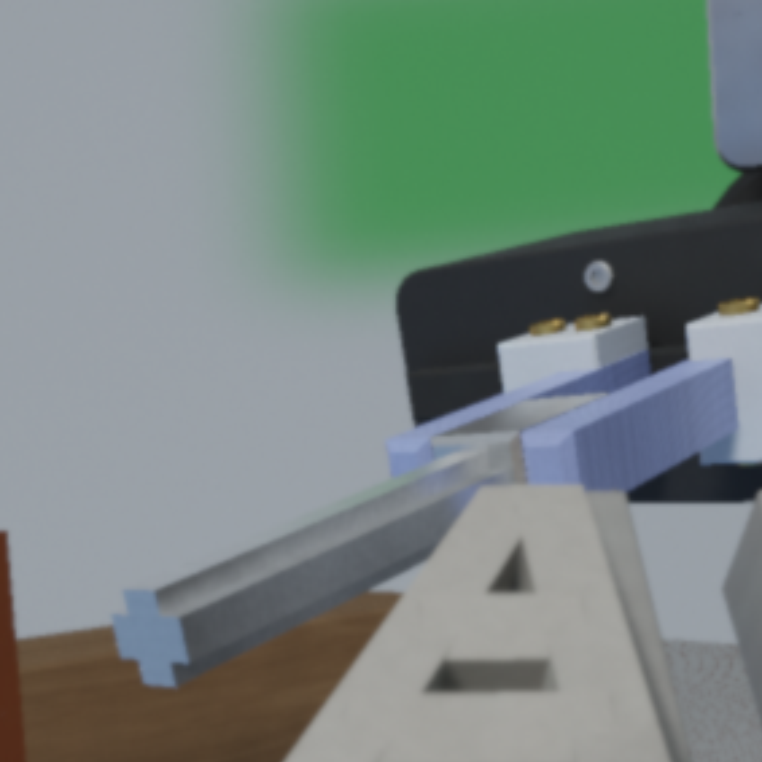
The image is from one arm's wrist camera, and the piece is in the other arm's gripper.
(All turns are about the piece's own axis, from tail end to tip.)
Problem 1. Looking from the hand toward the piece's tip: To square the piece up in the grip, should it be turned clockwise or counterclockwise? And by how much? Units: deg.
1° counterclockwise
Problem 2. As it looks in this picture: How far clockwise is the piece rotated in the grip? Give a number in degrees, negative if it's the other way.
-1
